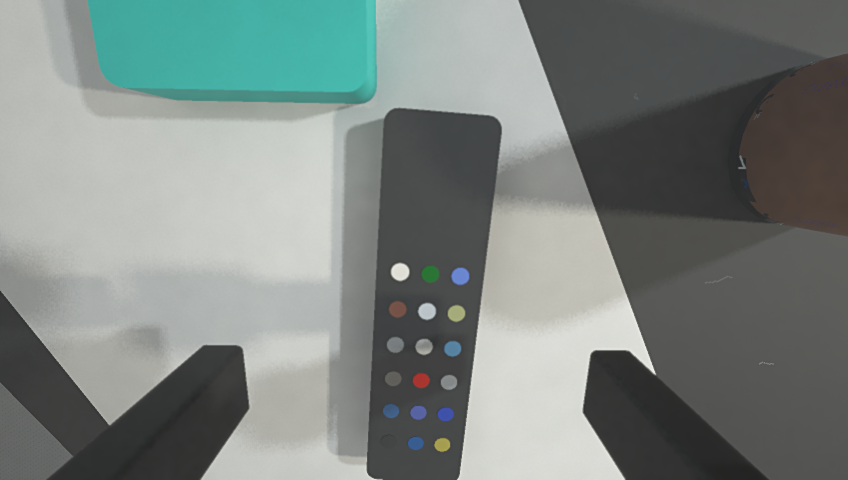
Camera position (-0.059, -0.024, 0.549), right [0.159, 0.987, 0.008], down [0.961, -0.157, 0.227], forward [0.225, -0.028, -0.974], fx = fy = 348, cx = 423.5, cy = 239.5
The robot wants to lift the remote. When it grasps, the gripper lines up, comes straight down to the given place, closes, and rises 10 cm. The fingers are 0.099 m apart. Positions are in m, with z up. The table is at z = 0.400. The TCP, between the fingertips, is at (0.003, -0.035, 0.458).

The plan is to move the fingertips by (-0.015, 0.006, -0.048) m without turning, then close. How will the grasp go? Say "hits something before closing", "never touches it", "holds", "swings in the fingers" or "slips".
holds

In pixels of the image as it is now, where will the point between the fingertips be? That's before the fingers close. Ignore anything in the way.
(427, 273)

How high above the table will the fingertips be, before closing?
0.010 m
